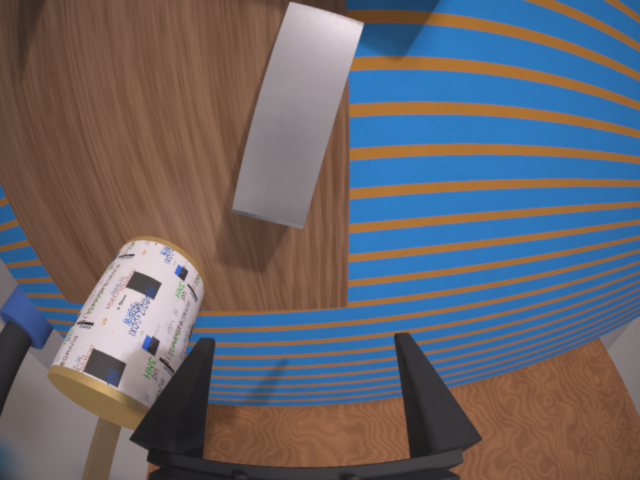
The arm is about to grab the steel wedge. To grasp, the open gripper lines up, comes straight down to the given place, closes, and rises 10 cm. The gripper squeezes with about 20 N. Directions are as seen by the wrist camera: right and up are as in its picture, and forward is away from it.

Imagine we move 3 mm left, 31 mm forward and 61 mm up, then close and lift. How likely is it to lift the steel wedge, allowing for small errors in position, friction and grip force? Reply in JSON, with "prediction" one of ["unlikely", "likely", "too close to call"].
{"prediction": "unlikely"}
